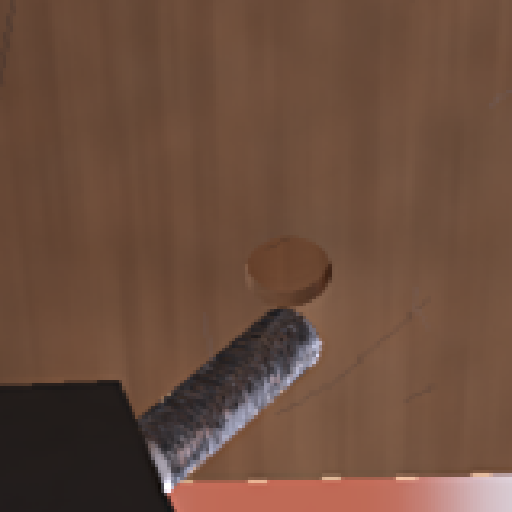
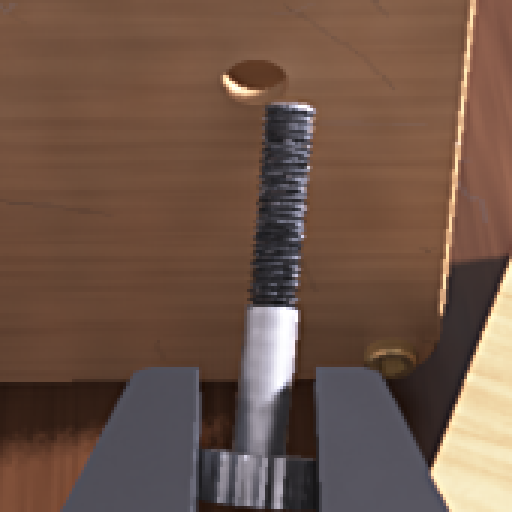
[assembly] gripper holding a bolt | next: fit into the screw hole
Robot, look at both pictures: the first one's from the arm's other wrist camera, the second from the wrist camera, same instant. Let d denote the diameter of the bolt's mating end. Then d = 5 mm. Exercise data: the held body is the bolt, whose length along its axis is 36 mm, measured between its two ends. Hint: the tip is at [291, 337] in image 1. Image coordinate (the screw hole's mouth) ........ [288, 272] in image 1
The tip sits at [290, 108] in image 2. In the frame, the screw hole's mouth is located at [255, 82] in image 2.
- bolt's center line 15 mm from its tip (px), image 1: [172, 438]
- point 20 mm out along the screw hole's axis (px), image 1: [301, 456]
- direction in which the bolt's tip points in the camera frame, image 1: [0.60, -0.42, 0.69]
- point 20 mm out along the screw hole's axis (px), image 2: [254, 248]

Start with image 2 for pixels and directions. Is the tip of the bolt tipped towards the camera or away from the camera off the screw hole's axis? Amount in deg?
towards, 33°

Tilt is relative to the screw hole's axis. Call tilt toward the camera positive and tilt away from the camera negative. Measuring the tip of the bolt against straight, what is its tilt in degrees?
+33°
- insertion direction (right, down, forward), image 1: [0.05, -0.58, 0.81]
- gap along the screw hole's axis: 3 mm
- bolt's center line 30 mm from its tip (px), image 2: [260, 435]
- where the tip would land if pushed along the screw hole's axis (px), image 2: [290, 82]

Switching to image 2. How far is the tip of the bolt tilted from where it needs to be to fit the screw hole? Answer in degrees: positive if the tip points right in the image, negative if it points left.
+5°

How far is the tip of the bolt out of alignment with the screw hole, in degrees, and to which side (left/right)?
5 degrees, right
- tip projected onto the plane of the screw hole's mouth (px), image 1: [289, 309]
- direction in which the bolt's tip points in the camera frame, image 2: [0.09, -0.97, 0.20]

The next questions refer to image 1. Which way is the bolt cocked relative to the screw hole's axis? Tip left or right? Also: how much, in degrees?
right, 33°

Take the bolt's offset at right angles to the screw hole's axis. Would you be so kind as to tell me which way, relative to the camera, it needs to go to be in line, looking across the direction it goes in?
Toward the camera
